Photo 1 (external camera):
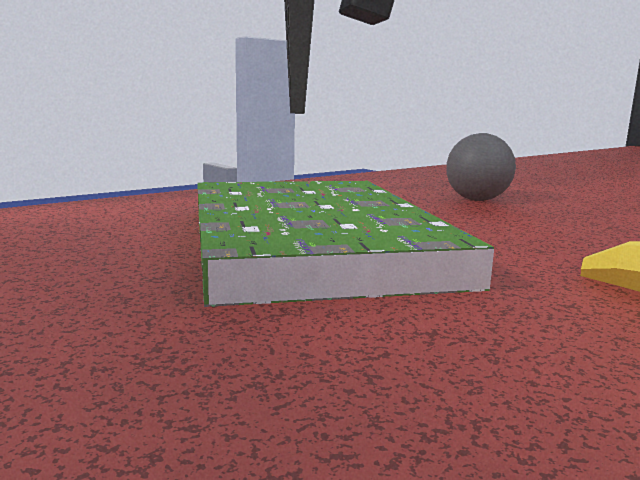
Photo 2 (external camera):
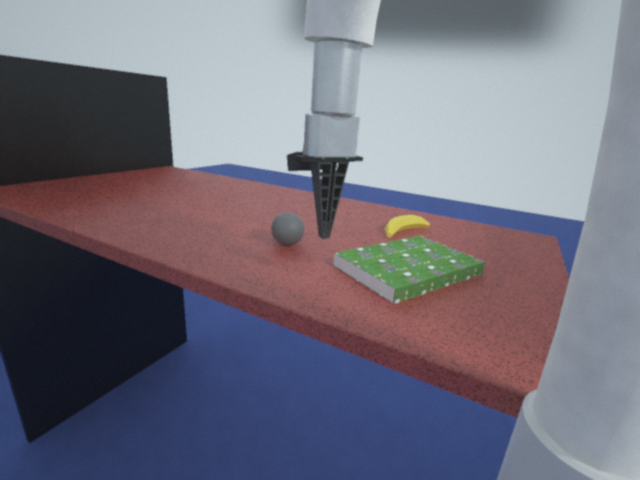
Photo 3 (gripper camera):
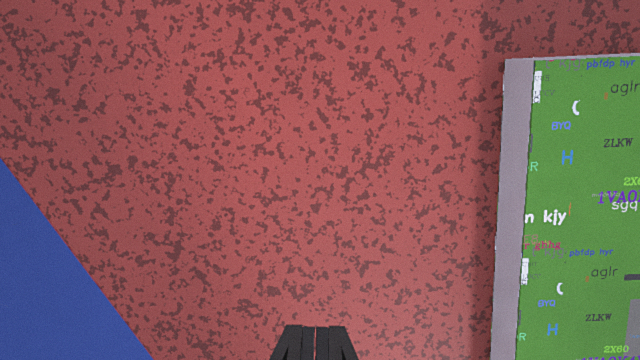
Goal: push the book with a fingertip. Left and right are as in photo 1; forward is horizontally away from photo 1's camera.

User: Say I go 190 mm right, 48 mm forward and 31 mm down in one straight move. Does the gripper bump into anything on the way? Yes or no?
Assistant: No
